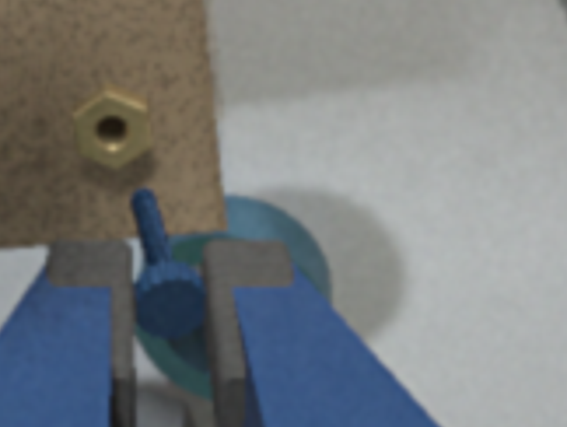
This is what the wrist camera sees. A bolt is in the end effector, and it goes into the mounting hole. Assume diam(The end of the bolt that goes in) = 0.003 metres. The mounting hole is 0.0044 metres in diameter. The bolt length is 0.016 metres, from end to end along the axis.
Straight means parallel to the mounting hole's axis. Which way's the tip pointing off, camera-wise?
Toward the camera.
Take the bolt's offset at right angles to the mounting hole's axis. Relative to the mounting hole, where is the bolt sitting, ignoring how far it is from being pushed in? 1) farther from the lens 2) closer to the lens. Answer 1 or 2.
2
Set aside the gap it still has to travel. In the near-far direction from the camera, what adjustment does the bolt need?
Move it farther from the camera.
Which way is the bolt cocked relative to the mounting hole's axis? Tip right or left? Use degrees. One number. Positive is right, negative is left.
-9.7
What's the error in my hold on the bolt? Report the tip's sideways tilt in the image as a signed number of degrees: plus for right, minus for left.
-9.7°
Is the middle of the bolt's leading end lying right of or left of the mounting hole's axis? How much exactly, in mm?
right, 4.0 mm
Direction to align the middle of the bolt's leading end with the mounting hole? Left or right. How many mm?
left, 4.0 mm
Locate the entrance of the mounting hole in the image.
[112, 132]
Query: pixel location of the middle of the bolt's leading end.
[143, 198]
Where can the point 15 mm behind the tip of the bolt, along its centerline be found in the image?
[169, 299]
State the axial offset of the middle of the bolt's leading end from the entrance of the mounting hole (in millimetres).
20.8 mm
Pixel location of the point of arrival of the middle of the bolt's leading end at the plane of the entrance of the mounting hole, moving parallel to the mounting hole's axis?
[143, 103]
